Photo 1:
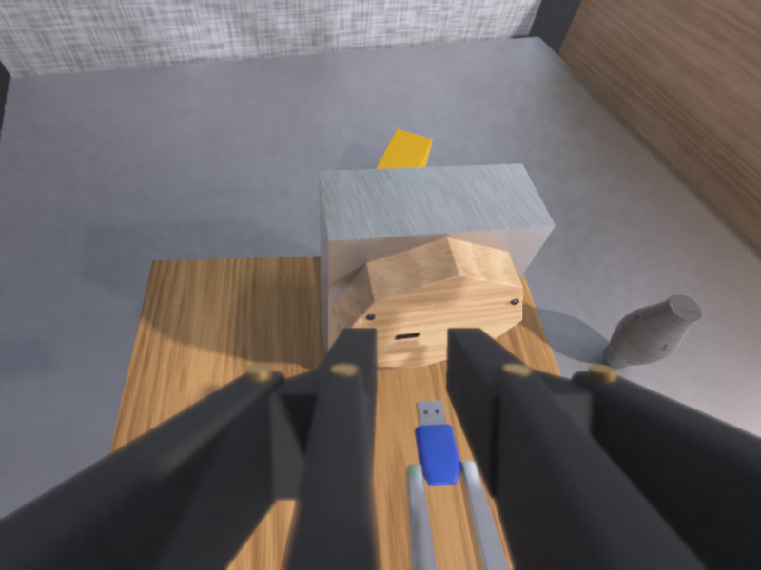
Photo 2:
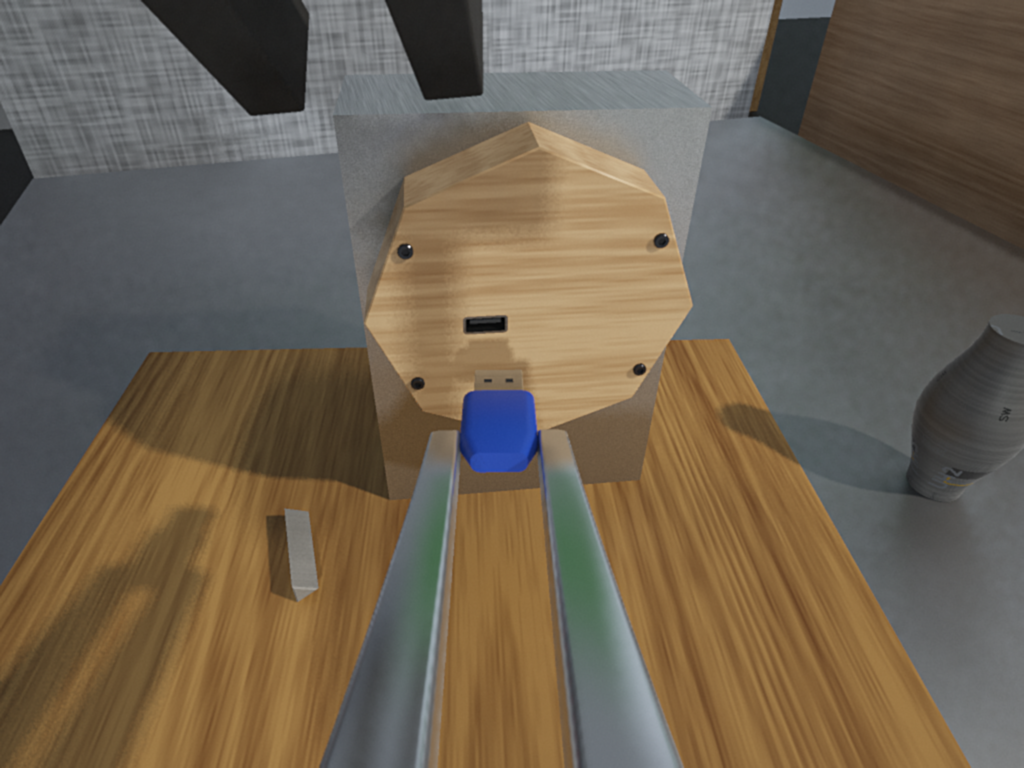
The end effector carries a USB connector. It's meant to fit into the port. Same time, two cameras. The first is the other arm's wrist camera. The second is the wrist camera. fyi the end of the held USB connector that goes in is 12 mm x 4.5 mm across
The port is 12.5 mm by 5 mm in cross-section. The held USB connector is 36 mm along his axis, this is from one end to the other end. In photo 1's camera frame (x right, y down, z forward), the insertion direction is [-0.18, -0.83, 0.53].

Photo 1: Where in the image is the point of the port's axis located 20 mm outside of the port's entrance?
[415, 370]

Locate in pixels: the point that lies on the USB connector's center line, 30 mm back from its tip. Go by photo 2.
[499, 446]

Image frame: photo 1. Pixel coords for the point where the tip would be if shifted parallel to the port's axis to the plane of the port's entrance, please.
[410, 327]

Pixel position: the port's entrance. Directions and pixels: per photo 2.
[485, 324]

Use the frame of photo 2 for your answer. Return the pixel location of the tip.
[498, 377]

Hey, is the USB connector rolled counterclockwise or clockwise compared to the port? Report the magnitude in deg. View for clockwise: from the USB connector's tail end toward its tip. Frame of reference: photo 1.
0 deg

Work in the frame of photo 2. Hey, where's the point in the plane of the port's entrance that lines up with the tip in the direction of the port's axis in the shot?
[484, 296]

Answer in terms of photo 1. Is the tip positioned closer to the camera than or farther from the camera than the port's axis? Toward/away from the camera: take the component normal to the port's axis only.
closer

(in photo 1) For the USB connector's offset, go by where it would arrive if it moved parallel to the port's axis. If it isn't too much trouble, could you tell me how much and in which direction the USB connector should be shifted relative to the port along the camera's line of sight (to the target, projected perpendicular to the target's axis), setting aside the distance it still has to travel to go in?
10 mm away from the camera

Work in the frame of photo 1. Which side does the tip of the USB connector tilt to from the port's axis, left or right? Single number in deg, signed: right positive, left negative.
4

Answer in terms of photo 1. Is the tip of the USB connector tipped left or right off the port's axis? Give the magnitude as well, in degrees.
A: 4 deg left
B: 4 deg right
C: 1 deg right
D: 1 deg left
B

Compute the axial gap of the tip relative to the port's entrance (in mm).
40 mm

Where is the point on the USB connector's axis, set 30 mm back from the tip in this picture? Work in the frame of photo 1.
[440, 469]

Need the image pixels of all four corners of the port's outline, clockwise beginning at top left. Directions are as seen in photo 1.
[396, 335], [419, 332], [417, 336], [395, 339]

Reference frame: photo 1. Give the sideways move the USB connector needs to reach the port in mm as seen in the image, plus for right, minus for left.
-3 mm

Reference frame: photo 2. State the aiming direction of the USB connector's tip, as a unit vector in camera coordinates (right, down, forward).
[-0.02, -0.51, 0.86]

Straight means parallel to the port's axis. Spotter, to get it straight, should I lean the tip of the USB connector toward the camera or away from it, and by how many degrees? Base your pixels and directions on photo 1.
Toward the camera, 9°

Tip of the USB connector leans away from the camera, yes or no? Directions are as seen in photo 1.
Yes

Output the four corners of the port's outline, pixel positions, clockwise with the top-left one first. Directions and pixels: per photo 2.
[465, 319], [505, 316], [505, 330], [465, 332]

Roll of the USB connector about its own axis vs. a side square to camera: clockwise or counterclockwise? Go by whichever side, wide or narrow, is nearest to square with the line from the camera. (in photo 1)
clockwise

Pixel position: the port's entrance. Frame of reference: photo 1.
[407, 336]

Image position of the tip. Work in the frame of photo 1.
[428, 402]

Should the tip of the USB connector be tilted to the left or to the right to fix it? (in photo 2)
The tip should be tilted to the left.

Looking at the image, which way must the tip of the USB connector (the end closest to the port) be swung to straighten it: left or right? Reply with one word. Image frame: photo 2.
left
